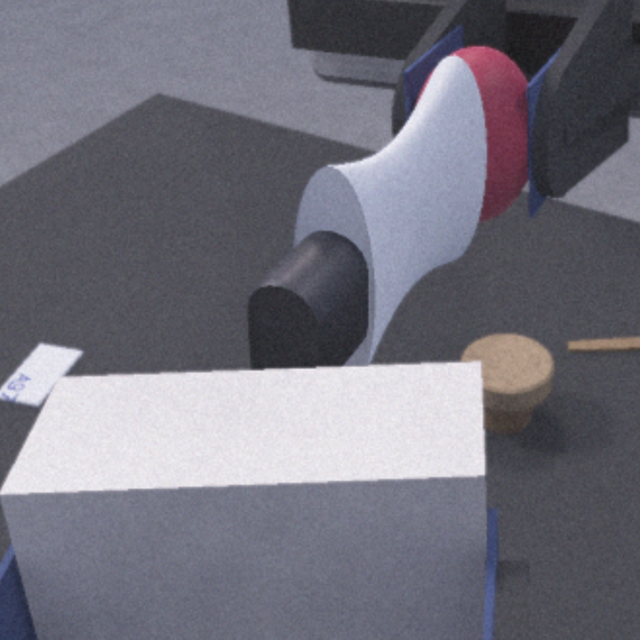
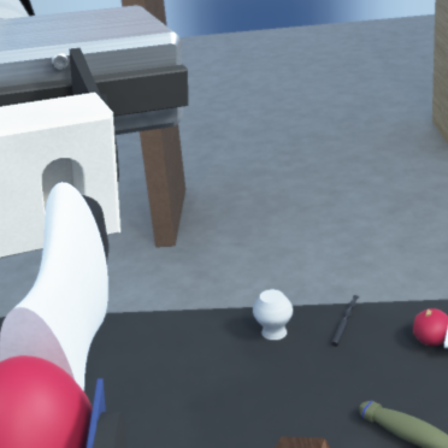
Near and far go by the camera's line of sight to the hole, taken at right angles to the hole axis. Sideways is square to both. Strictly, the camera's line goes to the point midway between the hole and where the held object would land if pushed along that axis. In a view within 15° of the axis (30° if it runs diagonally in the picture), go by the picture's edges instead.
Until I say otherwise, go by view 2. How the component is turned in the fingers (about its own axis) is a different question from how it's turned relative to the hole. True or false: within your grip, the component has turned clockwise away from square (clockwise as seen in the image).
False
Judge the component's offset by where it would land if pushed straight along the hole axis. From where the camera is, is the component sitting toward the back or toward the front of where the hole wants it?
front
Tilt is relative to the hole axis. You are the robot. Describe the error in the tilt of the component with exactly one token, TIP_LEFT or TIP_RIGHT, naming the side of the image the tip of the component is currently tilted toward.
TIP_RIGHT
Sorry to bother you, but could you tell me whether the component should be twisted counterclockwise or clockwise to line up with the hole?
Clockwise
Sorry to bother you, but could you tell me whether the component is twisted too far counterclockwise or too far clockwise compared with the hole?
Counterclockwise
